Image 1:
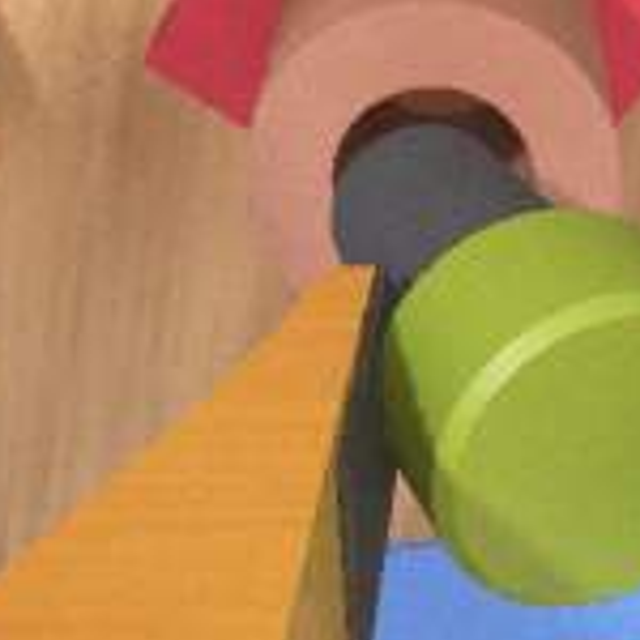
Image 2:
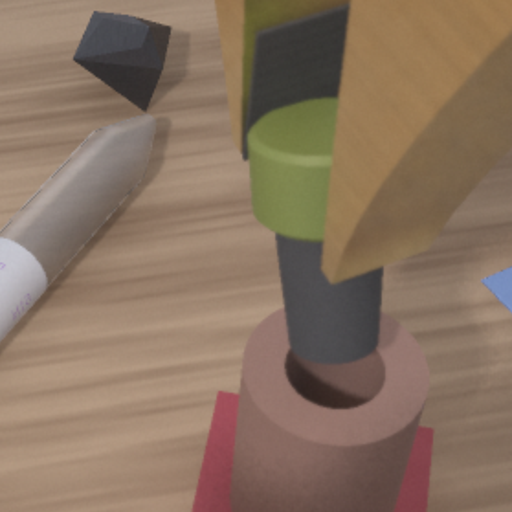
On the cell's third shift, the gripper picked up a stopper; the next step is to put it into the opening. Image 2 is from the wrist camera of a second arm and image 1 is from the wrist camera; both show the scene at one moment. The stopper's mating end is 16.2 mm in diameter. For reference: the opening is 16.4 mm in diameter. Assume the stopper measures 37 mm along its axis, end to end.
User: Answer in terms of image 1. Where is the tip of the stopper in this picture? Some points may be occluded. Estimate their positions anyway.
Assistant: x=418, y=210
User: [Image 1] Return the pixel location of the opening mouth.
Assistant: x=433, y=182
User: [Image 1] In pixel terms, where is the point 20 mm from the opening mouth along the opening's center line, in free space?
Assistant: x=429, y=295
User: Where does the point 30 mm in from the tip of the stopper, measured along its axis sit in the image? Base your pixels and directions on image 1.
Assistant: x=571, y=410
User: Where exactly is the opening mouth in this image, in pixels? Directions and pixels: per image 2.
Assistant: x=335, y=368
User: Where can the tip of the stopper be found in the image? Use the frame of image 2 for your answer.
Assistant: x=333, y=339
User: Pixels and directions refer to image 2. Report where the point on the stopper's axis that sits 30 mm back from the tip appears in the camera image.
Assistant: x=327, y=167
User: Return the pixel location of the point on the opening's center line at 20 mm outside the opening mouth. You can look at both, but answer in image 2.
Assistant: x=349, y=289
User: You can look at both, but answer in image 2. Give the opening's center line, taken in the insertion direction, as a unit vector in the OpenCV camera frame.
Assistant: [0.04, 0.65, 0.76]
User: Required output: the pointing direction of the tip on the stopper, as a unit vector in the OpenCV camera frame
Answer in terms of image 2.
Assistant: [0.13, 0.86, 0.50]
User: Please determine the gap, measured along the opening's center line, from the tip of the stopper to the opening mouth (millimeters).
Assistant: 10 mm
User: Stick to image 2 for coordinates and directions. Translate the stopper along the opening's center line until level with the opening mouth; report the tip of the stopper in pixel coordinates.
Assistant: x=326, y=376
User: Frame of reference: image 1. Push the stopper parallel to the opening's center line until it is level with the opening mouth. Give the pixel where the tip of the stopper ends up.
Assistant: x=421, y=159
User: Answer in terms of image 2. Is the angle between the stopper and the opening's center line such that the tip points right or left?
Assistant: Right
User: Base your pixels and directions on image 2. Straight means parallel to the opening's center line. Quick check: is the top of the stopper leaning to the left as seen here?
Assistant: Yes.
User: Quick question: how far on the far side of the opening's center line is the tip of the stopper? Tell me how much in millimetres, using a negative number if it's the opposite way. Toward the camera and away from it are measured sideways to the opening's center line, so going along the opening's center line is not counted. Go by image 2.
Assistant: -2
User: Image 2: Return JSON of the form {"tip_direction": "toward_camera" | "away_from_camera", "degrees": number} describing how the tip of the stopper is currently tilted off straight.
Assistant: {"tip_direction": "toward_camera", "degrees": 18}
